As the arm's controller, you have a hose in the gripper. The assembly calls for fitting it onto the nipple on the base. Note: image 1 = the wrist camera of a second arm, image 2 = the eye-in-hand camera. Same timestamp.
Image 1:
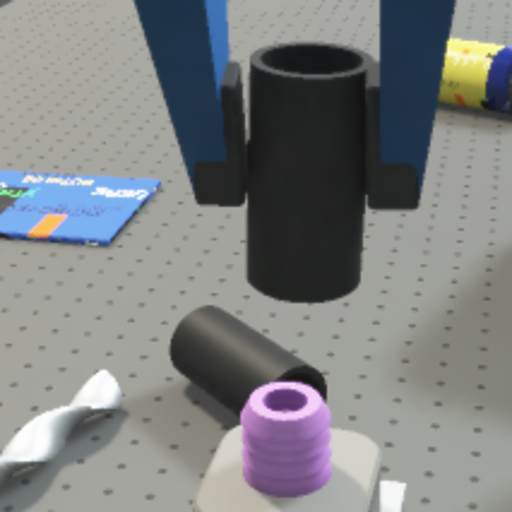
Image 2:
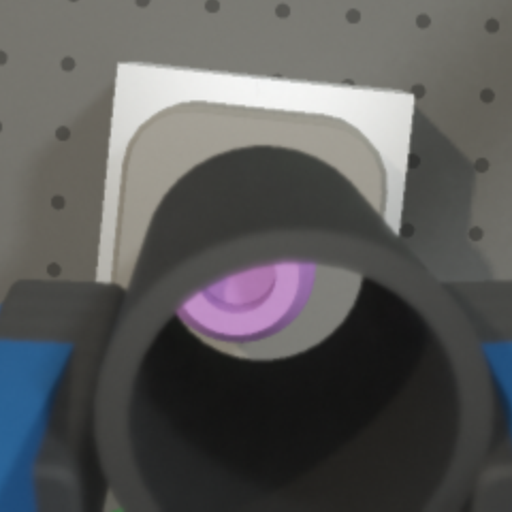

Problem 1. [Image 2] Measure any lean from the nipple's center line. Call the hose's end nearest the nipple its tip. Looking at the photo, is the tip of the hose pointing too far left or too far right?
It's pointing too far left.
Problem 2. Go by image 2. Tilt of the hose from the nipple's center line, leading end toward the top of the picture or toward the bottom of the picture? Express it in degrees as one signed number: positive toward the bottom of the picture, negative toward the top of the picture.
-1
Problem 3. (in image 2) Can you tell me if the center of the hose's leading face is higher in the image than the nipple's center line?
Yes
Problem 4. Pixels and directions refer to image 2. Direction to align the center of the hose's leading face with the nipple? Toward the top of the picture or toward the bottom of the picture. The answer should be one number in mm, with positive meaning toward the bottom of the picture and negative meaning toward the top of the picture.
5.8
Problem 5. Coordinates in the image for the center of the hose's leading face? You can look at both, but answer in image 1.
[302, 276]
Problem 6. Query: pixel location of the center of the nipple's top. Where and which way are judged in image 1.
[285, 400]
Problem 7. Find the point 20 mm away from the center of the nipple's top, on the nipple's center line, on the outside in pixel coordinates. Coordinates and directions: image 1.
[282, 308]
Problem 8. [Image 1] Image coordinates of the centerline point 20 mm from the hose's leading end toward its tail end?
[306, 179]
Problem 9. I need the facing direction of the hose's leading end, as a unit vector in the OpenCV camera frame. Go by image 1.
[0.00, 0.92, 0.40]
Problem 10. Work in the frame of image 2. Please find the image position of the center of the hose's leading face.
[263, 263]
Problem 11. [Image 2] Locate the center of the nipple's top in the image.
[236, 275]
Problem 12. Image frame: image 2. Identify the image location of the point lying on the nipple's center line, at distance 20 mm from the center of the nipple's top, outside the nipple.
[228, 316]
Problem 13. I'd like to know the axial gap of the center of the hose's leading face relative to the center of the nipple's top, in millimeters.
23.9 mm
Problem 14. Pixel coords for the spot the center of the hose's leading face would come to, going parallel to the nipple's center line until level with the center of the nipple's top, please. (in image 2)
[265, 223]
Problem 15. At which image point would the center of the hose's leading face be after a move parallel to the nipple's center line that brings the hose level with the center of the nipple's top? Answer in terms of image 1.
[304, 385]
